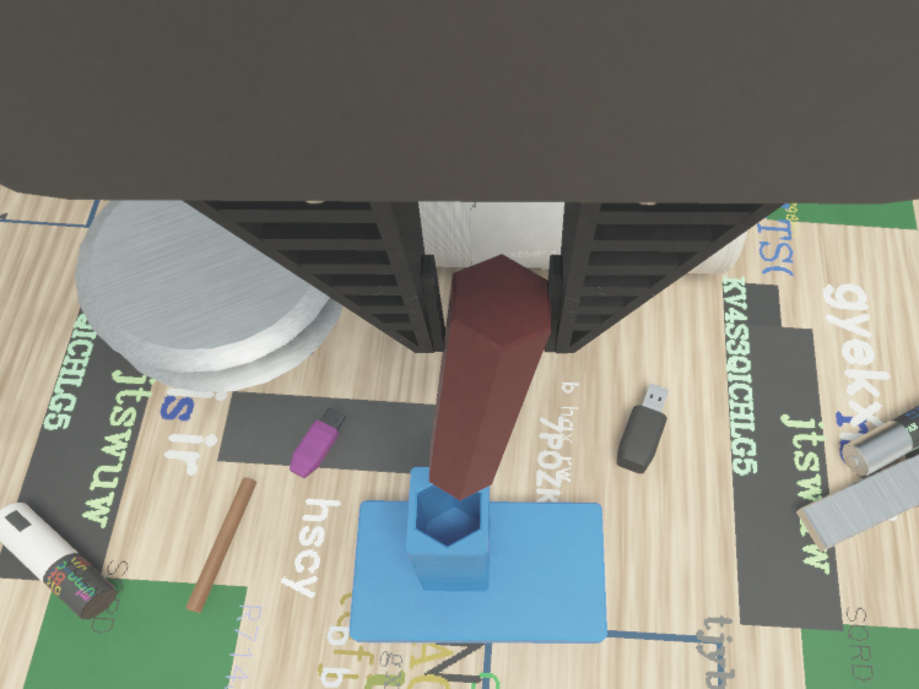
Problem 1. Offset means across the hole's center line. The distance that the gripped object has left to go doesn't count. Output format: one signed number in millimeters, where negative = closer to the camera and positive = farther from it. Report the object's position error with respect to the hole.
1.1

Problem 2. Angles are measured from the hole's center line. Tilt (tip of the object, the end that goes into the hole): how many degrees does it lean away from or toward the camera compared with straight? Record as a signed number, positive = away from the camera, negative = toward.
2°

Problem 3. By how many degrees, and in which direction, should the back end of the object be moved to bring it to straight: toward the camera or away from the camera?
2°, away from the camera

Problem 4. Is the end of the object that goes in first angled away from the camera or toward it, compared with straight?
away

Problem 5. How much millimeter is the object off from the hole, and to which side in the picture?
5.1 mm to the right

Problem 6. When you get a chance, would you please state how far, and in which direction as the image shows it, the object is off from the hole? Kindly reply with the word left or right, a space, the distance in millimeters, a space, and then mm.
right 5.1 mm

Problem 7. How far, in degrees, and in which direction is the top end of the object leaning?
7° to the right

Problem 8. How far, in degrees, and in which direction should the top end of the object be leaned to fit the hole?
7° to the left

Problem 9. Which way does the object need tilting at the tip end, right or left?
Right
